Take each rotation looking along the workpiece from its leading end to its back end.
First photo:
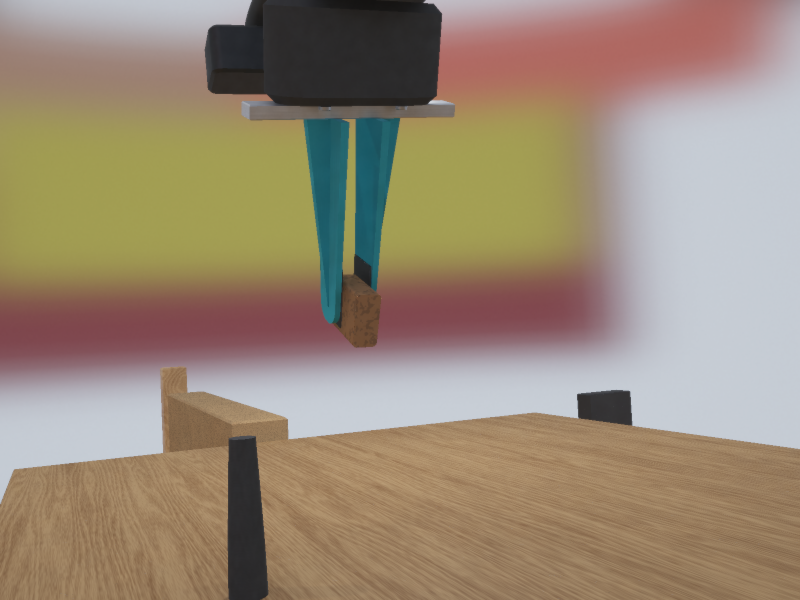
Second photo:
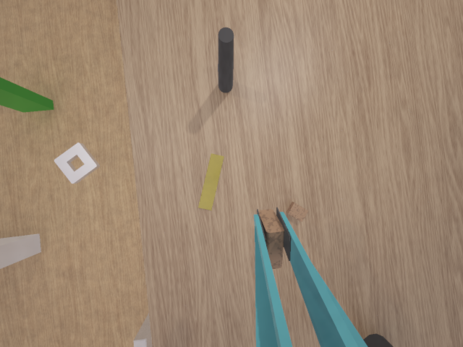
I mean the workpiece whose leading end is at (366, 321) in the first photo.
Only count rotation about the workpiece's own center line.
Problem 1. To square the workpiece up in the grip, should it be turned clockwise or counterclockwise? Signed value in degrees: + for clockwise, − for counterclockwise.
-5
